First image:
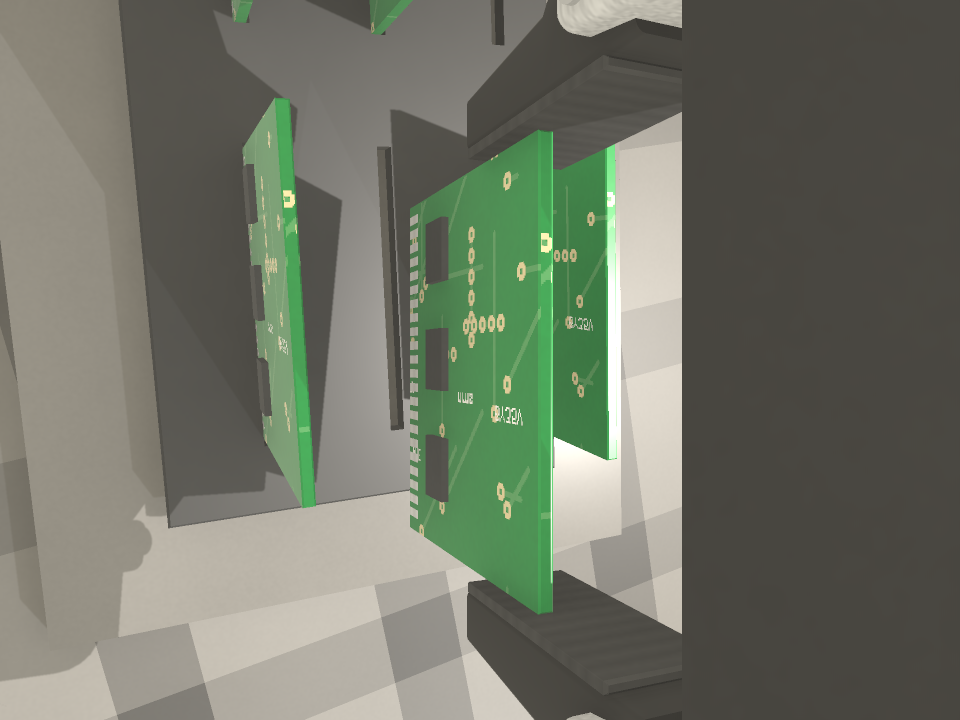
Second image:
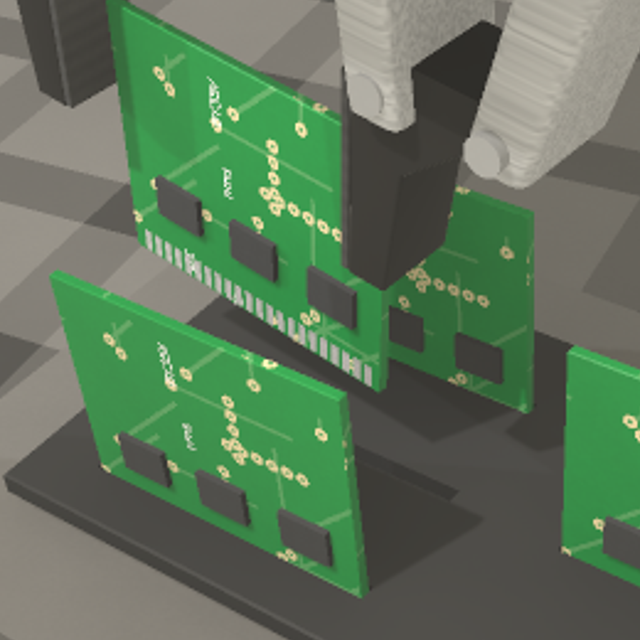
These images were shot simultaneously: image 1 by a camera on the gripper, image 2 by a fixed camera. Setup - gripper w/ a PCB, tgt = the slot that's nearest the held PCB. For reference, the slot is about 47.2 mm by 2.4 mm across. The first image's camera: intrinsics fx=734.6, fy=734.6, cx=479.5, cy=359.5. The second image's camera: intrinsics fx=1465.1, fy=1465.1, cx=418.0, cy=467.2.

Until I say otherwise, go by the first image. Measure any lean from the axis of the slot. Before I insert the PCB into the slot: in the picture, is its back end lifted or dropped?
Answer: Lifted
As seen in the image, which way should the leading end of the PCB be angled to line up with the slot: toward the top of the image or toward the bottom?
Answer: top
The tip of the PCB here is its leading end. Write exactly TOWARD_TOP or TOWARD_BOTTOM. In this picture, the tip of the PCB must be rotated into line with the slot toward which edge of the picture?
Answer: TOWARD_TOP
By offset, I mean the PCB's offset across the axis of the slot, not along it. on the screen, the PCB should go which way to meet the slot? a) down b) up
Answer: b
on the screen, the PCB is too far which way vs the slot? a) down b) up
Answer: a
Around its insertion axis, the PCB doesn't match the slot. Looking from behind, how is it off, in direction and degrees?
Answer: Clockwise by 4.8°
